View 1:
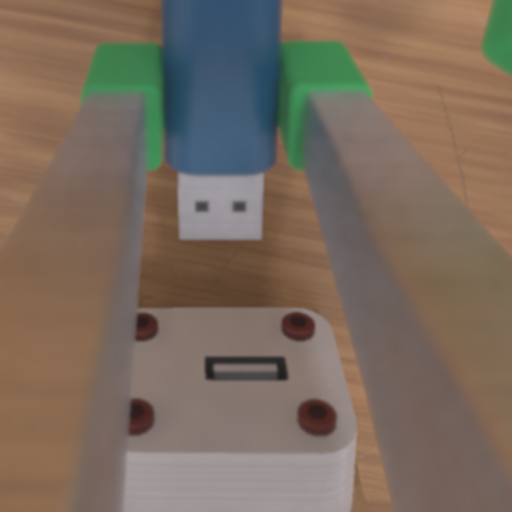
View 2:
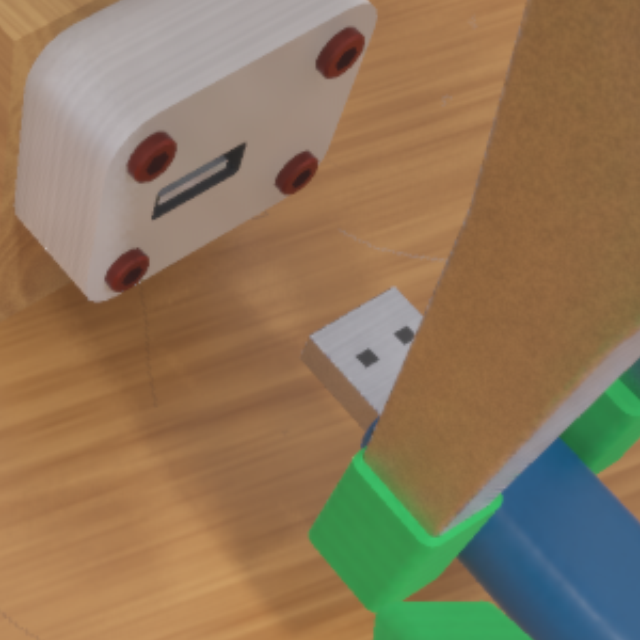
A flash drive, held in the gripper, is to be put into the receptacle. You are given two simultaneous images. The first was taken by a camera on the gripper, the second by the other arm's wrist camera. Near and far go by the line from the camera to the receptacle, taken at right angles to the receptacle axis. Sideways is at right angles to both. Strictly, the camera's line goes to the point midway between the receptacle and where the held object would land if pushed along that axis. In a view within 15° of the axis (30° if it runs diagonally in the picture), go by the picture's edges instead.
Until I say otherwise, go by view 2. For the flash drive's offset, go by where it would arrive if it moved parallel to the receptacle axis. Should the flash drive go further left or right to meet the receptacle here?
left
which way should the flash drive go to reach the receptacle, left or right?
left
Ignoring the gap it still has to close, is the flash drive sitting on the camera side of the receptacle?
No
